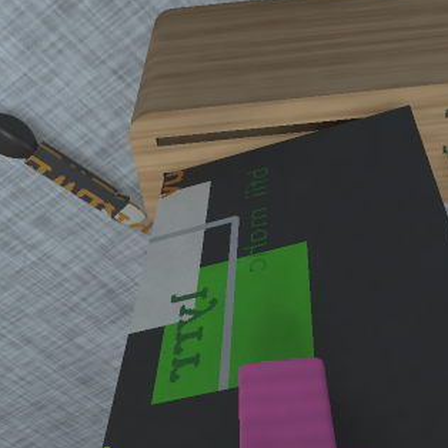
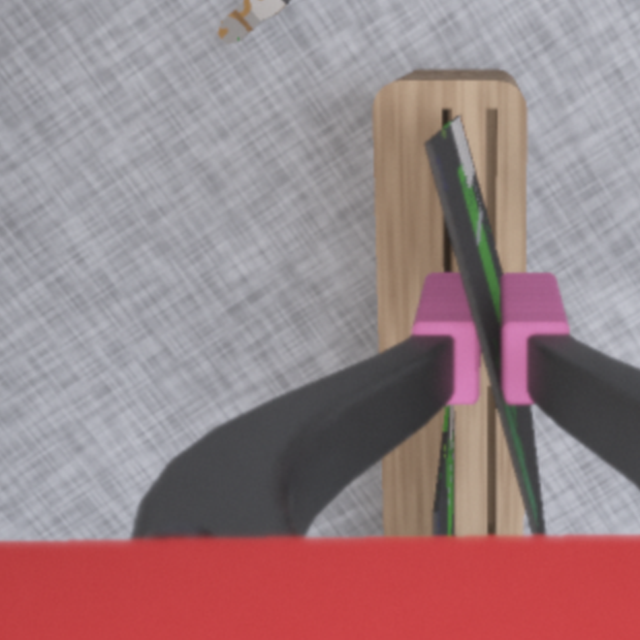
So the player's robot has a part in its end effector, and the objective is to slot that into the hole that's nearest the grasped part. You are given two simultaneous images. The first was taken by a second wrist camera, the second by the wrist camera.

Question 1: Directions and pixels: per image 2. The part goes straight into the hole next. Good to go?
Not yet. Tilt the part's tail end 4° down in the image, pivoting on its tip. Turn it 15° clockwise, as seen from its tail end. Then guide it straight in.

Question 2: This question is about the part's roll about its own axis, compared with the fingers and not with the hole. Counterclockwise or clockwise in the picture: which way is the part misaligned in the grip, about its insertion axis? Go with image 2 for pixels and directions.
counterclockwise

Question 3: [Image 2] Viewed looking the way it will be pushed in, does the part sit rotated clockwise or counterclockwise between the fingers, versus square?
counterclockwise

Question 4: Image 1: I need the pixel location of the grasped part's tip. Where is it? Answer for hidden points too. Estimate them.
[282, 142]

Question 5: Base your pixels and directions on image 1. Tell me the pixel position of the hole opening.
[283, 129]

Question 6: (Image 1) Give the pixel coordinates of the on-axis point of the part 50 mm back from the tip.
[287, 343]

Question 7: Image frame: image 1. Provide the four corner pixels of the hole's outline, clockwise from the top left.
[156, 138], [410, 112], [410, 121], [158, 146]

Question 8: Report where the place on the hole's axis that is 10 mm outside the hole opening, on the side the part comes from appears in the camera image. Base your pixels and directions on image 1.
[287, 157]

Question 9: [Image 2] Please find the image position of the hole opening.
[491, 235]

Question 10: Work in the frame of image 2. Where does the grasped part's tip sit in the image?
[491, 238]

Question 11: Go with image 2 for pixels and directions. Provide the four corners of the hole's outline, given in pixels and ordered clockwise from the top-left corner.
[486, 109], [497, 109], [496, 354], [486, 354]

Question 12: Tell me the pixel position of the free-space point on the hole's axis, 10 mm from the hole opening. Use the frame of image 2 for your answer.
[491, 246]

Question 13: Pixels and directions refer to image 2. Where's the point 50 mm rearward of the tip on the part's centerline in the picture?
[491, 294]

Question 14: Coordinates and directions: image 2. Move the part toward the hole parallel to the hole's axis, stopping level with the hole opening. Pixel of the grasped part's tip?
[491, 233]

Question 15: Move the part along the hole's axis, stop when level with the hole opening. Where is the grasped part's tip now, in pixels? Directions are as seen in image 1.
[281, 129]
